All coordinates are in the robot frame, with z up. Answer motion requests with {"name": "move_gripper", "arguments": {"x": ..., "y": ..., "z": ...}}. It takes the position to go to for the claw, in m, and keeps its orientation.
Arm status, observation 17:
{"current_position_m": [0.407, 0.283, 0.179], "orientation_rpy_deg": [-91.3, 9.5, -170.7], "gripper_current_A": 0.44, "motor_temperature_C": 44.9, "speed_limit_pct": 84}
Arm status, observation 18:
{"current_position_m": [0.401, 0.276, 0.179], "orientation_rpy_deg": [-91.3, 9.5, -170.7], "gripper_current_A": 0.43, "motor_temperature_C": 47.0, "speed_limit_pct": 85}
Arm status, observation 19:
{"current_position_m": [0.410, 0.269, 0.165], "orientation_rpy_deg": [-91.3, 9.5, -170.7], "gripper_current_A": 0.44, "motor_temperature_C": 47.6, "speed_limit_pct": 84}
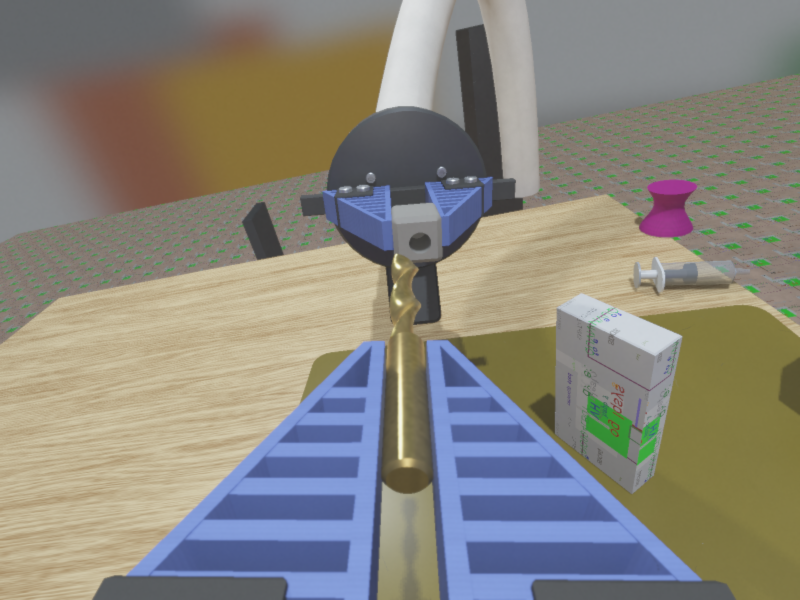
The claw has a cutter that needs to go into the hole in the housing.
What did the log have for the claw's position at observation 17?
[0.407, 0.283, 0.179]

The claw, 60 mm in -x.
{"name": "move_gripper", "arguments": {"x": 0.350, "y": 0.269, "z": 0.165}}
